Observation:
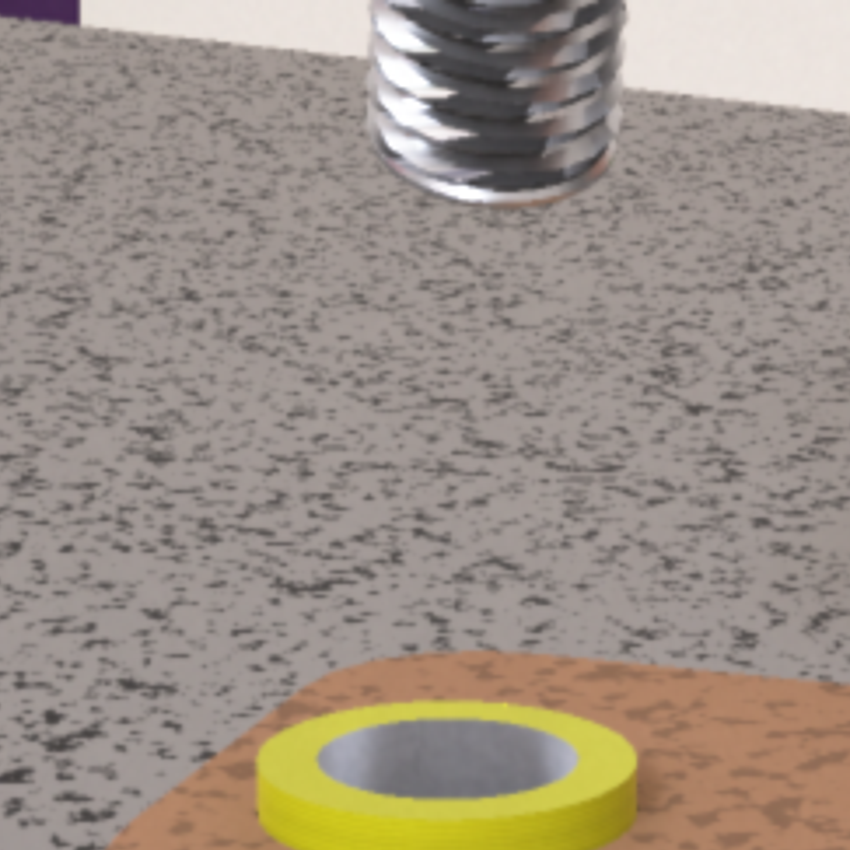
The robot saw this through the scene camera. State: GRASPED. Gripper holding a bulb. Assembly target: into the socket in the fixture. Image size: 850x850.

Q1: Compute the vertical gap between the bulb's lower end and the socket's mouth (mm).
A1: 32.6 mm
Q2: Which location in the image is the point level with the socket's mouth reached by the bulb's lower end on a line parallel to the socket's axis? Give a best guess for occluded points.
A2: [498, 710]
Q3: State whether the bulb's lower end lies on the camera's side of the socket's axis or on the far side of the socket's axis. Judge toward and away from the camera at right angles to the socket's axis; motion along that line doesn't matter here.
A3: Far side
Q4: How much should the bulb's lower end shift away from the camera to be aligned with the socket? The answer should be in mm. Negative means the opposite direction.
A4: -8.7
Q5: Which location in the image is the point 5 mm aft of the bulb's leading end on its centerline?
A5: [496, 65]
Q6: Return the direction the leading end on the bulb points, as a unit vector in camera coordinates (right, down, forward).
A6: [-0.13, 0.71, 0.69]
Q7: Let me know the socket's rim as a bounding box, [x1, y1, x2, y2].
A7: [316, 718, 577, 799]
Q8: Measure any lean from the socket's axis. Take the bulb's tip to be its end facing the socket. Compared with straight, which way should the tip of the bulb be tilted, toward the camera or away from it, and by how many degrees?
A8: Toward the camera, 23°
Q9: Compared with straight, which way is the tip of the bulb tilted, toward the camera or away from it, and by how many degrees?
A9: Away from the camera, 23°
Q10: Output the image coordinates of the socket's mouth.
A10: [448, 757]
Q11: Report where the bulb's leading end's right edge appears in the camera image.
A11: [614, 151]
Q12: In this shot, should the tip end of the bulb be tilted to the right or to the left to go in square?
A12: It should be tilted to the right.
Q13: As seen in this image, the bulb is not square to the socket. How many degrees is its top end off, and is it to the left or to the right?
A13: 3 degrees, to the right
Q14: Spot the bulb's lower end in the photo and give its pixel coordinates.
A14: [492, 144]
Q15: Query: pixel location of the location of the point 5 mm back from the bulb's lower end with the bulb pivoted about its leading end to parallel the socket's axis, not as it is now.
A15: [491, 52]
